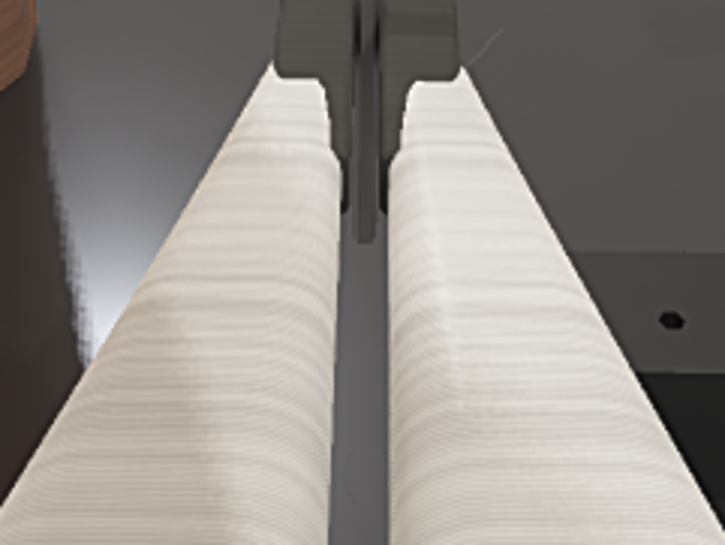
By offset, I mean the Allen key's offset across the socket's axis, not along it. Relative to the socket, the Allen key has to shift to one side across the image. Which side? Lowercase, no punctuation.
right
